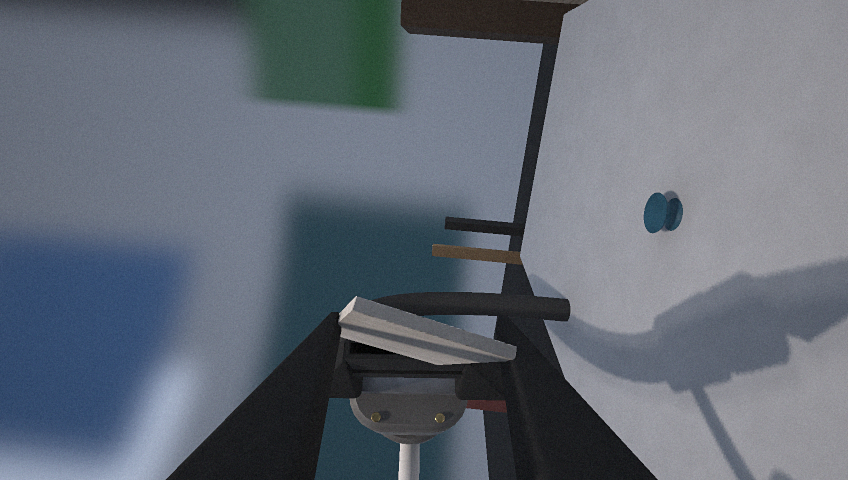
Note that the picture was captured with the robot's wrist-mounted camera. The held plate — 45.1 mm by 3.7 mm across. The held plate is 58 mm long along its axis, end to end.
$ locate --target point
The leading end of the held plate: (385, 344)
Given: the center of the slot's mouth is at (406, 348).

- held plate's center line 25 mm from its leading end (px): (403, 339)
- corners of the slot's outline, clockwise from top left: (350, 342), (462, 344), (462, 354), (349, 353)
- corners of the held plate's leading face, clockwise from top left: (329, 323), (439, 355), (437, 365), (326, 333)
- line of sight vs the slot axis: 12.8°
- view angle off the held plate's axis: 14.0°
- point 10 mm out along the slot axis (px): (405, 342)
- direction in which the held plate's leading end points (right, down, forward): [-0.33, 0.32, 0.89]
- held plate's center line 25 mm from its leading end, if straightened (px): (379, 326)
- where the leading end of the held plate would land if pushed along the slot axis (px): (386, 349)

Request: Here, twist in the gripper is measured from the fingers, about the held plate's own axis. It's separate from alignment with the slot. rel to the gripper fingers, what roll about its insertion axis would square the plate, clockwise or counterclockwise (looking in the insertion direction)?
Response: counterclockwise

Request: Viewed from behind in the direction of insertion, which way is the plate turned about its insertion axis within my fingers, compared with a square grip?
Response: Clockwise

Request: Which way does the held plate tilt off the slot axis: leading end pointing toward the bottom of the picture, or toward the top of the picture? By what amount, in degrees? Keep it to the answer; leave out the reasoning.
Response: 8.9° up

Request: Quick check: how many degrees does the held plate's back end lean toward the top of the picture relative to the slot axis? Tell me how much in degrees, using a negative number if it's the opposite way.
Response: -8.9

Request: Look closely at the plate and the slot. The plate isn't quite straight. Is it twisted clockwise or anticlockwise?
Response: clockwise

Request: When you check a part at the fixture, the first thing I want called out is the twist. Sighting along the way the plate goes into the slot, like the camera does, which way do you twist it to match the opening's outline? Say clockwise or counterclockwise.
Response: counterclockwise

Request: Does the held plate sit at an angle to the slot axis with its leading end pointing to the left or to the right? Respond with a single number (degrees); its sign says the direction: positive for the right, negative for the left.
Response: -18.0

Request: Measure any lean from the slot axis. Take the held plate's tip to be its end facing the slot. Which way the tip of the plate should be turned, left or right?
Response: It should be turned to the right.
